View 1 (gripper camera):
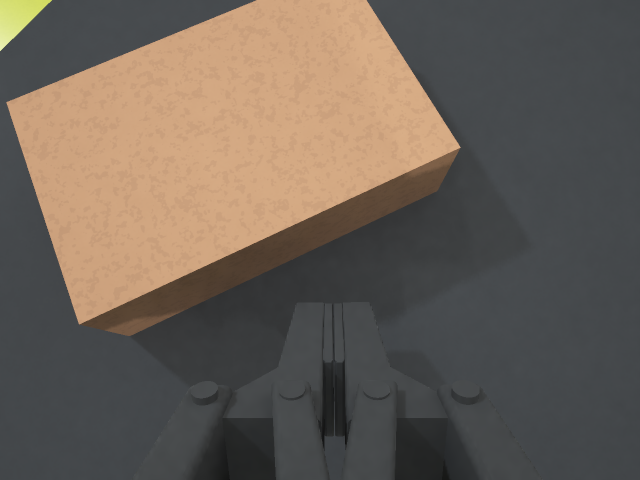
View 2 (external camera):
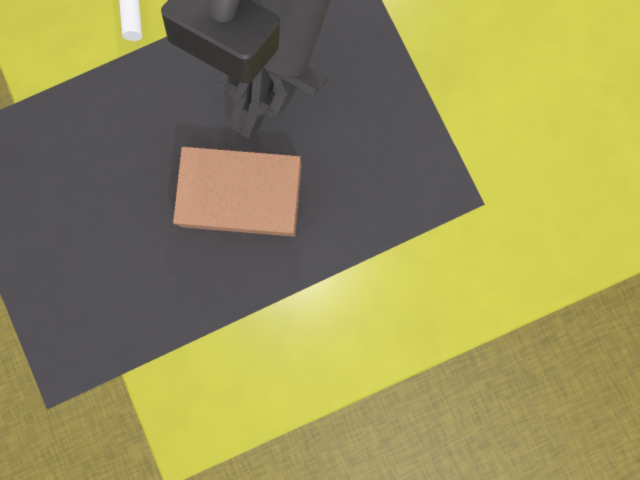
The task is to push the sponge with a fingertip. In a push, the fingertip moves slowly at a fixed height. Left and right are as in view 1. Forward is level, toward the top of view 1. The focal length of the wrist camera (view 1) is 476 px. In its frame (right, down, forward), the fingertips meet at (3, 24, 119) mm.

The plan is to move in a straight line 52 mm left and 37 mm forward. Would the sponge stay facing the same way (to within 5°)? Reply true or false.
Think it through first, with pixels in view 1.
The push goes from (333, 337) to (142, 201).
In view 1, it goes mostly left.
The center of mass is at (237, 149). Projected to the push's height, it's at (239, 156).
The push's line passes below the center of mass.
Pushing left, below the center of mass, turns it clockwise.
Answer: false

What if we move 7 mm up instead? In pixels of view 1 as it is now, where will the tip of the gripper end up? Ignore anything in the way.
(333, 334)

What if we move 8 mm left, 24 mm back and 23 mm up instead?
(294, 455)
